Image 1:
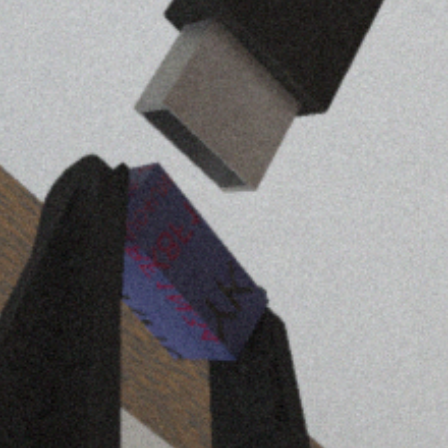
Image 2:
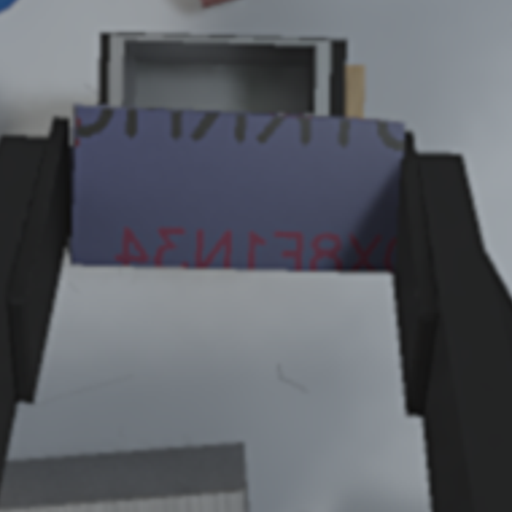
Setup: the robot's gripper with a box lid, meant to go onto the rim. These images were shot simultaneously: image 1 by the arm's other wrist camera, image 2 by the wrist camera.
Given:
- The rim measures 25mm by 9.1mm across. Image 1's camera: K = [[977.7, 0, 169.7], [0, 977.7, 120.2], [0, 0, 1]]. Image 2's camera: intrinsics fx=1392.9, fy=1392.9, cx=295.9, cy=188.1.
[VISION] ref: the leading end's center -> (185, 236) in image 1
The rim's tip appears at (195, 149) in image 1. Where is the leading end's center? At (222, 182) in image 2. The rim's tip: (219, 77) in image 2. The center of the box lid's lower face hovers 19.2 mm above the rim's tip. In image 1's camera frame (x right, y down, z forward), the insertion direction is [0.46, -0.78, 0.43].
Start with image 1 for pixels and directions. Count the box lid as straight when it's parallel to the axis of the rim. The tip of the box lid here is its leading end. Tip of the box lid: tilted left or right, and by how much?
Right by 4°
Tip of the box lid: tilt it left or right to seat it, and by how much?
Left by 4°
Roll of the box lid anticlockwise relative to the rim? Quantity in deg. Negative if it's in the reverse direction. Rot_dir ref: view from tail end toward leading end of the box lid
-1
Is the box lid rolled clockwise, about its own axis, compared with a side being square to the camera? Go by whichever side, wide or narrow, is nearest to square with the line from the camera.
Yes
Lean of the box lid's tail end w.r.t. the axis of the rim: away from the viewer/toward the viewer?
Toward
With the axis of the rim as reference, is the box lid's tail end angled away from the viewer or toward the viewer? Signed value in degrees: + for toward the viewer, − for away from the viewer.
+11
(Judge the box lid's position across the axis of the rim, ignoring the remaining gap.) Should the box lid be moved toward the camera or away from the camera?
away from the camera
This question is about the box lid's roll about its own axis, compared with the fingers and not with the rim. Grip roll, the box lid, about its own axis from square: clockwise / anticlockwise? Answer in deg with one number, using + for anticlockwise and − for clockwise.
-1
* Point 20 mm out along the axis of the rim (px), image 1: (141, 243)
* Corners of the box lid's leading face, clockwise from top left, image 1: (100, 173), (158, 160), (270, 299), (208, 302)
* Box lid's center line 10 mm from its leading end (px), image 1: (154, 283)
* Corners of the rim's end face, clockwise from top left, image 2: (110, 34), (330, 40), (328, 119), (108, 113)
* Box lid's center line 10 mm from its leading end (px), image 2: (237, 190)
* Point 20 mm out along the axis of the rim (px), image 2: (216, 51)
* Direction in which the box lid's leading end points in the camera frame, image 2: [-0.19, -0.08, 0.98]
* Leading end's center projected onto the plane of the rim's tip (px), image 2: (225, 191)
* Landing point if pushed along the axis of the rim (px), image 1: (238, 140)
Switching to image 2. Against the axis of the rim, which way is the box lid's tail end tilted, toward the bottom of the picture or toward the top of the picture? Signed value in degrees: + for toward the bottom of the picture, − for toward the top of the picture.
+7
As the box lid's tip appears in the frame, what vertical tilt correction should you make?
Tip tilted down
